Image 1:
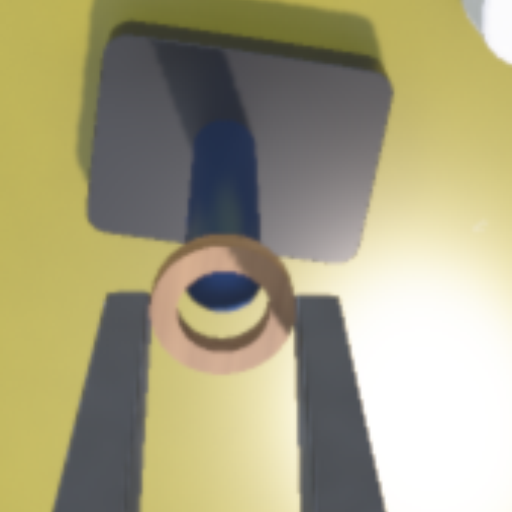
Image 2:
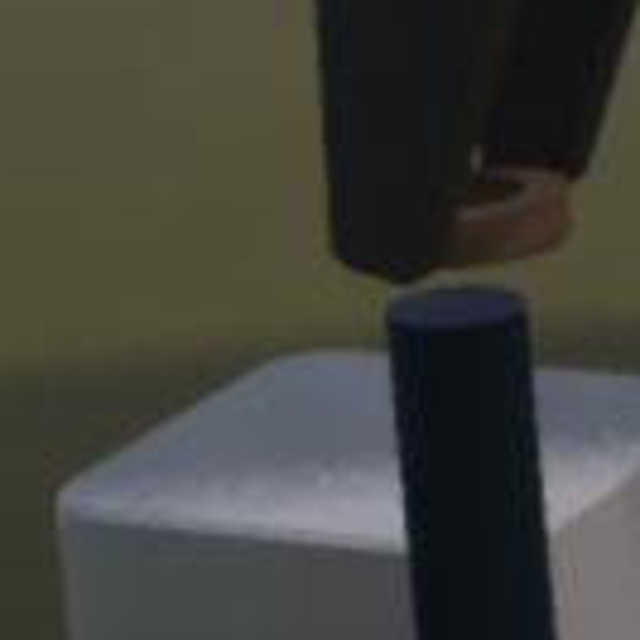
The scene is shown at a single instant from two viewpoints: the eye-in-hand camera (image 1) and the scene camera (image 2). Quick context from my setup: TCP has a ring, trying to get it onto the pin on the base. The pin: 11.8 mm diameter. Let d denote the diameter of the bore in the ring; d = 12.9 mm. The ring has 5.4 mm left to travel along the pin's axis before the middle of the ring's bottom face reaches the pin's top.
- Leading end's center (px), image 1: (222, 298)
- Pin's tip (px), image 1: (222, 277)
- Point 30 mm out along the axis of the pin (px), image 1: (220, 398)
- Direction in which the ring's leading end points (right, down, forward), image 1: [-0.04, -0.41, 0.91]
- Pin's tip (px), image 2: (455, 305)
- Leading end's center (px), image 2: (452, 242)
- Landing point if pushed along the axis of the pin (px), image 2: (458, 305)
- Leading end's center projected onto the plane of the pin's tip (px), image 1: (222, 279)
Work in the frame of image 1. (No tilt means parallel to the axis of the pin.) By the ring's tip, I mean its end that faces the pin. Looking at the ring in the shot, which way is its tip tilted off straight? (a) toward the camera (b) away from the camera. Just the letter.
b
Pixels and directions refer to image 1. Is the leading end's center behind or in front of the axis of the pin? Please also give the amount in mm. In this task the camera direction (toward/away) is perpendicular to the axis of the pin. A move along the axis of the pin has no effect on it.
0.3 mm behind
